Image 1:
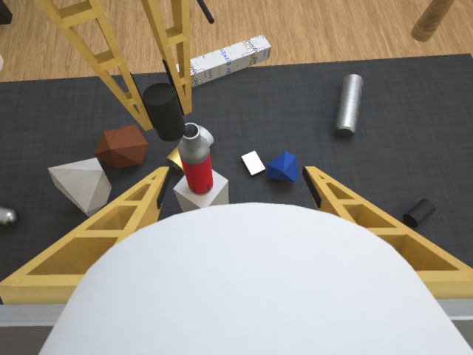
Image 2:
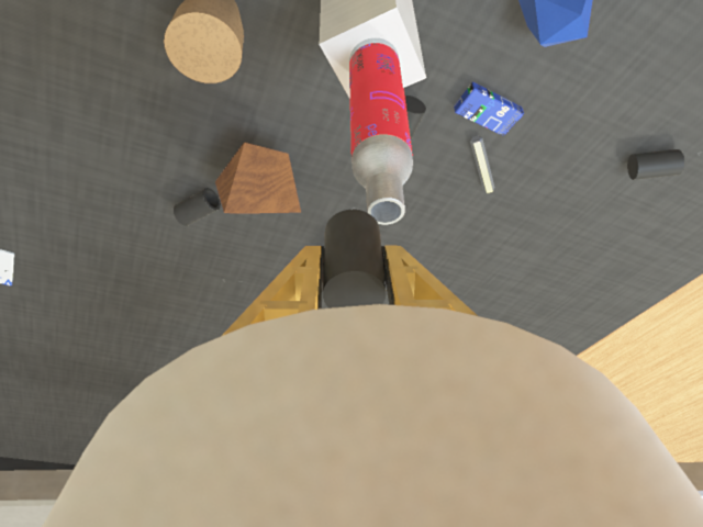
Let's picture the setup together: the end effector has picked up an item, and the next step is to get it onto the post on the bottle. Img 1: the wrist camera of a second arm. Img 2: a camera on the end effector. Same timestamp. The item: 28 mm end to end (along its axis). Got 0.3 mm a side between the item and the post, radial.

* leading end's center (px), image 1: (171, 130)
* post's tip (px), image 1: (190, 130)
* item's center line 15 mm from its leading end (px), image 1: (165, 112)
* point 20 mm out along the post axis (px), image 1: (186, 111)
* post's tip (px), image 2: (386, 212)
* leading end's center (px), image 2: (352, 231)
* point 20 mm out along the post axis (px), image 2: (389, 262)
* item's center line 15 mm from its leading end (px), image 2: (353, 263)
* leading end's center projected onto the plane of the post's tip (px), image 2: (351, 212)
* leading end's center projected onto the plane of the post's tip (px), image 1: (174, 137)
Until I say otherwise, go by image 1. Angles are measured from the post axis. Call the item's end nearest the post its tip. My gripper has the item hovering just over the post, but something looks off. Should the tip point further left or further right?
Further left.
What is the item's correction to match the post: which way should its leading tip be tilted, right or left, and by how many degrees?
Left, 3 degrees
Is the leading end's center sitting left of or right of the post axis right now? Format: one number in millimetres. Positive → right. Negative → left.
-10.4
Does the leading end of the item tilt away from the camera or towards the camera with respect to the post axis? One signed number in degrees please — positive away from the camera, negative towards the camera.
-11
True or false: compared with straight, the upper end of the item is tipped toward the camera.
False
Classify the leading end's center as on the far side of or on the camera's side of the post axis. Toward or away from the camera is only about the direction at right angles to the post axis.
camera's side
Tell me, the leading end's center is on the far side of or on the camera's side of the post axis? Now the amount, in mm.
2.4 mm to the camera's side
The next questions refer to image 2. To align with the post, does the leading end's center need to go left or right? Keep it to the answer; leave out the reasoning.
right
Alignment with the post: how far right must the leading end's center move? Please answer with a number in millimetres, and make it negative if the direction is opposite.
10.6
